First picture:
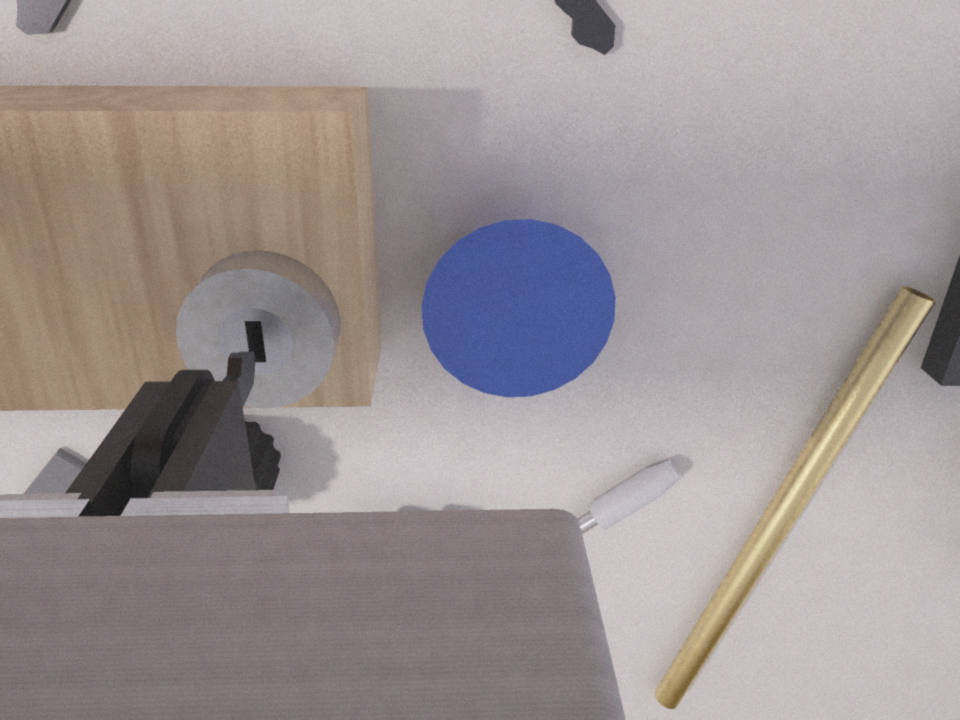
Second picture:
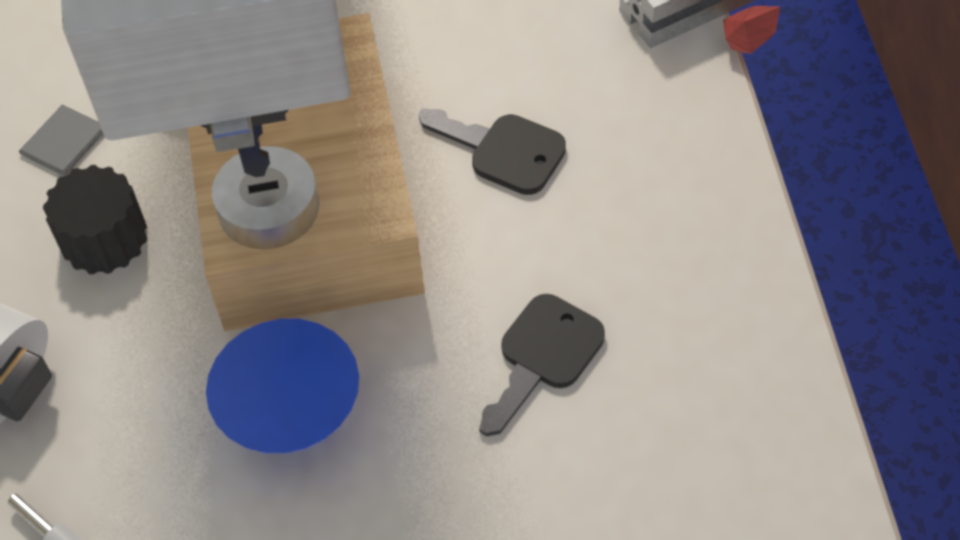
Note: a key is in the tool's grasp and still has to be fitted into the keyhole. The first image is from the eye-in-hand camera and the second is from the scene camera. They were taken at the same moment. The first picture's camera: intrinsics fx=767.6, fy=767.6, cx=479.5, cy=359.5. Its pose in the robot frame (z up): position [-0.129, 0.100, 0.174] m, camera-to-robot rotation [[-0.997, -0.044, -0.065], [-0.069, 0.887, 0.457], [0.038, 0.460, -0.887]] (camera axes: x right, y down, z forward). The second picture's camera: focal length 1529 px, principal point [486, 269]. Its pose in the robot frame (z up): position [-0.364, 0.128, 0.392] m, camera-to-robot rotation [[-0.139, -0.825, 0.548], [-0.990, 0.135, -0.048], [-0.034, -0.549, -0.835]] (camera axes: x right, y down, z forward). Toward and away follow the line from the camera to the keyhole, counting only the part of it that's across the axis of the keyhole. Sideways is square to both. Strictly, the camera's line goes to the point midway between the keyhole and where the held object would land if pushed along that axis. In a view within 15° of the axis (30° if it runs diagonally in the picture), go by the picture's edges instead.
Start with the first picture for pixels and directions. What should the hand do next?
It's lined up and straight, so guide it straight in.
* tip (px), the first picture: [247, 357]
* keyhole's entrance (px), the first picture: [255, 341]
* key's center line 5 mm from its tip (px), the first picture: [241, 370]
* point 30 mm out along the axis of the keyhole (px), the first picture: [213, 426]
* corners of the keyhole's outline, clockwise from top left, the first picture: [244, 320], [261, 320], [266, 362], [250, 362]
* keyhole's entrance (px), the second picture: [263, 187]
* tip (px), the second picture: [259, 173]
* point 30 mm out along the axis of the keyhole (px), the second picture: [246, 121]
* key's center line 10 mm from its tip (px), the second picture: [254, 151]
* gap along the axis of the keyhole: 0.65 cm
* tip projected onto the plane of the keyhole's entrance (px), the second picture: [263, 187]
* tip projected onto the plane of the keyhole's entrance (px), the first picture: [255, 341]
